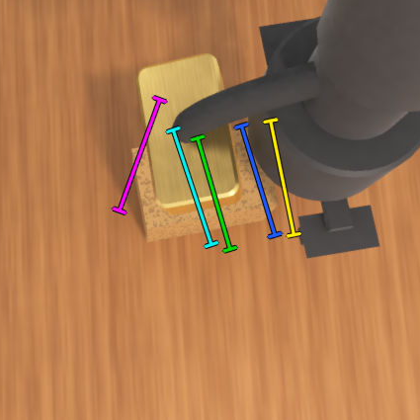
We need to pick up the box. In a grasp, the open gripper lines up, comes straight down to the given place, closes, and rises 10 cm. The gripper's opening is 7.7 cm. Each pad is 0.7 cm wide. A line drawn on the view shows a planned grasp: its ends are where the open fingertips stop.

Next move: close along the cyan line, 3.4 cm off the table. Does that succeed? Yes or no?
Yes
